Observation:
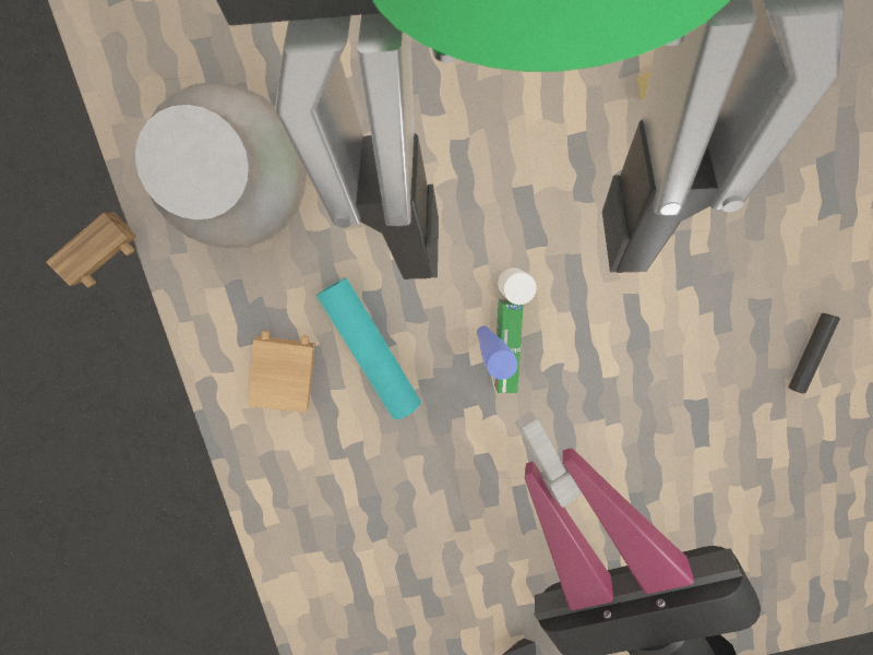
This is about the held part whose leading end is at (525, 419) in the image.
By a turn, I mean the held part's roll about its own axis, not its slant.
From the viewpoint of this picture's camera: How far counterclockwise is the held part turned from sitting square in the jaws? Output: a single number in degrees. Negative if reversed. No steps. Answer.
+28
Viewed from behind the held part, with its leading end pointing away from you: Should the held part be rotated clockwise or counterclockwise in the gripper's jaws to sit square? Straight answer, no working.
Counterclockwise
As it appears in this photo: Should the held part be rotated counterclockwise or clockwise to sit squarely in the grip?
Clockwise
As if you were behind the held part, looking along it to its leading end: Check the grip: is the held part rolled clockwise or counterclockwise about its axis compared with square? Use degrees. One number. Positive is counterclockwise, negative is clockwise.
-28
